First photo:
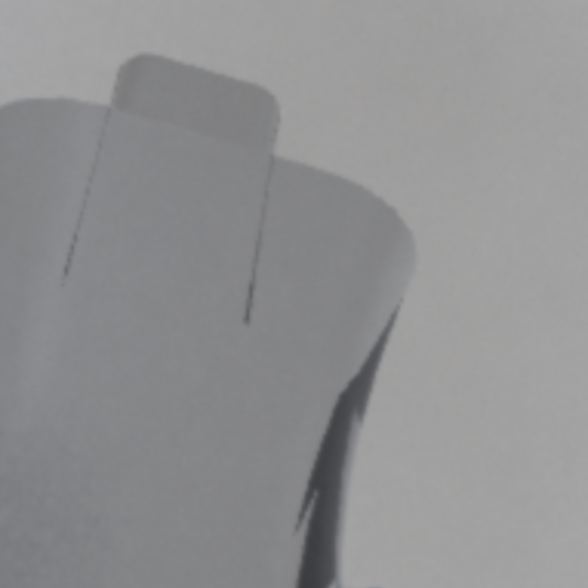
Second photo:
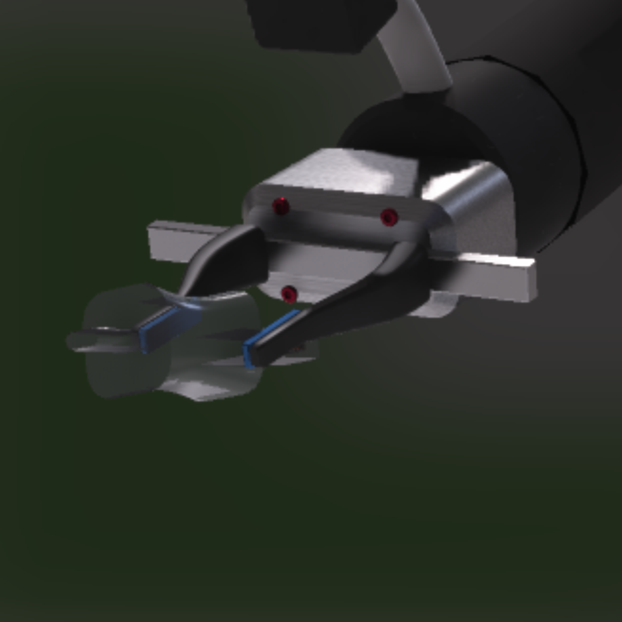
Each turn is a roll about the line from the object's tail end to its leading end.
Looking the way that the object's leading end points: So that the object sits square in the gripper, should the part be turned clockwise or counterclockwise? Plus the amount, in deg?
Counterclockwise, 15°
